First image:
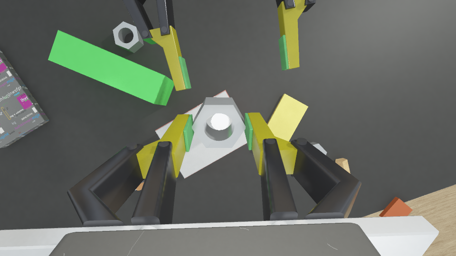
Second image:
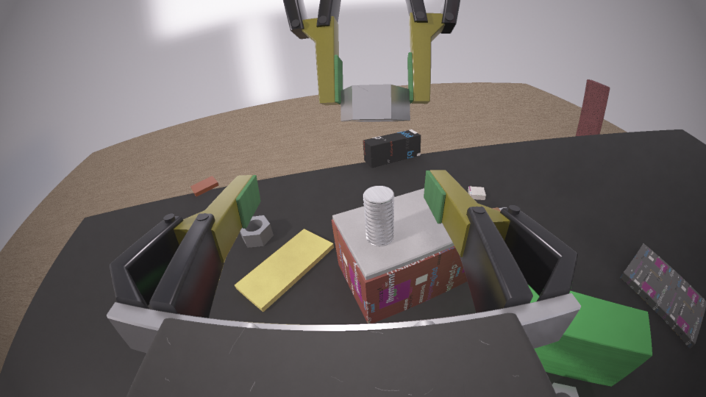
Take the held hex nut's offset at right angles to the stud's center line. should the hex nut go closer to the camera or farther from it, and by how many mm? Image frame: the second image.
farther from the camera, 5 mm
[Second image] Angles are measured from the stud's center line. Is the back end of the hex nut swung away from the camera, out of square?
Yes
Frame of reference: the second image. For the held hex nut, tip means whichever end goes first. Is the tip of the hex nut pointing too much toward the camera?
Yes
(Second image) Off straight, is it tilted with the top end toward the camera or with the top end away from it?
Top away
